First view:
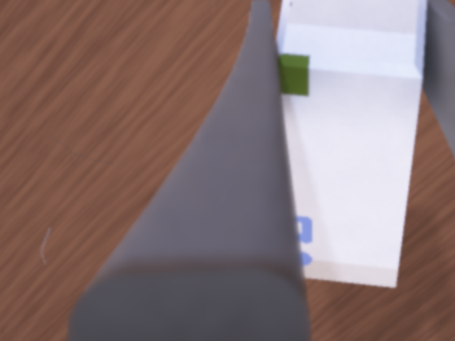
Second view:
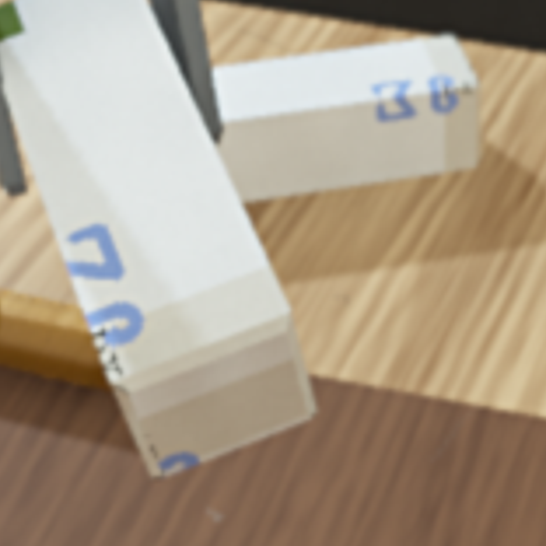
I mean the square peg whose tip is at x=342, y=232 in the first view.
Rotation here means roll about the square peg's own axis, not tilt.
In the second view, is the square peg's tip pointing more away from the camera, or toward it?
Toward
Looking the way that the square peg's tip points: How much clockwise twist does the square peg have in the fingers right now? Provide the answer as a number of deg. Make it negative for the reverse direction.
10
